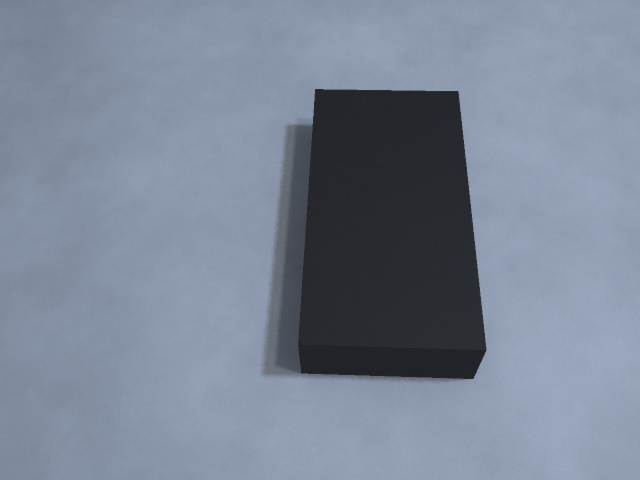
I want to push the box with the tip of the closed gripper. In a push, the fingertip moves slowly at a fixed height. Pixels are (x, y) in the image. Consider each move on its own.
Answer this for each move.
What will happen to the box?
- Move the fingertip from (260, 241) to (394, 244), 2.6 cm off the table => It slides, and turns counterclockwise by about 25° (seen from above).
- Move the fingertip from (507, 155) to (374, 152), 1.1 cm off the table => It slides, and turns counterclockwise by about 35° (seen from above).
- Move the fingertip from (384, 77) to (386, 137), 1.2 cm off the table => It slides along with almost no turn.
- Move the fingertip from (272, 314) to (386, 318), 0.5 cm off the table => It slides, and turns counterclockwise by about 25° (seen from above).
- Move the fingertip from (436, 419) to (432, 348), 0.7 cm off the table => It slides along with almost no turn.
